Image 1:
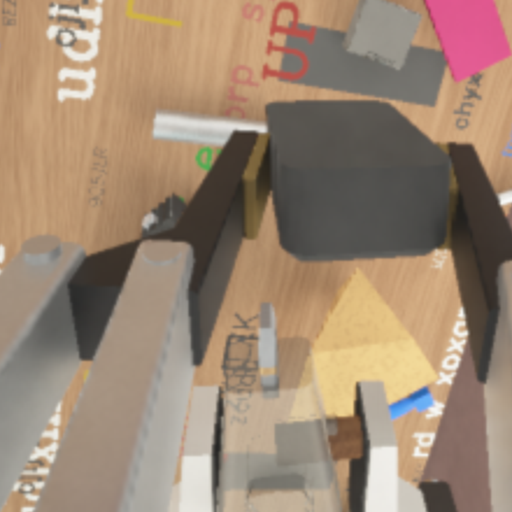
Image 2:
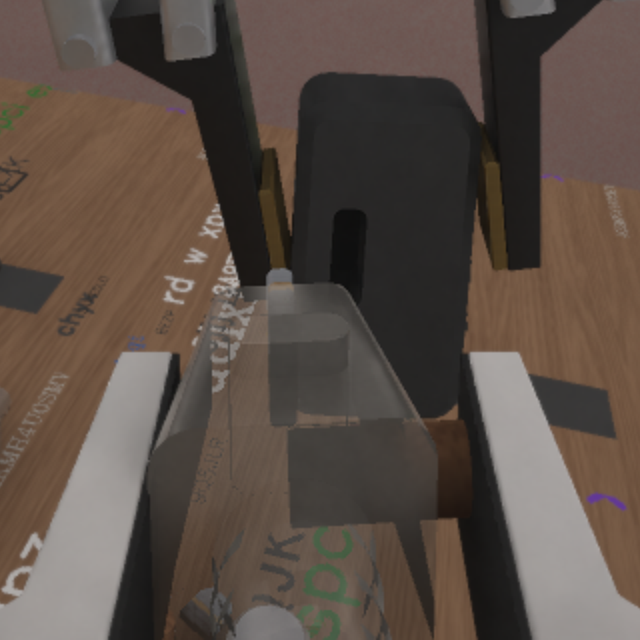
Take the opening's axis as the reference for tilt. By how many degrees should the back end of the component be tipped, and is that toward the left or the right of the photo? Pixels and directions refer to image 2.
3°, toward the left.

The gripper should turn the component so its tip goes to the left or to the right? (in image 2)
So the tip goes to the right.

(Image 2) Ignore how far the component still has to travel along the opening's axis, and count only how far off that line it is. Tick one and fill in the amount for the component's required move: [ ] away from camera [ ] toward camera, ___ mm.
Away from camera, 5 mm

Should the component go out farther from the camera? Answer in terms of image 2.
Yes

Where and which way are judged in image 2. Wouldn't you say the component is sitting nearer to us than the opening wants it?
Yes

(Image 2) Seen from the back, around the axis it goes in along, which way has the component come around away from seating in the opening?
Counterclockwise

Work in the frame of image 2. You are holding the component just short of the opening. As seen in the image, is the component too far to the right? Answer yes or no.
No

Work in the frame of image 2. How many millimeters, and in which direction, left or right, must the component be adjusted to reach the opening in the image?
10 mm, right
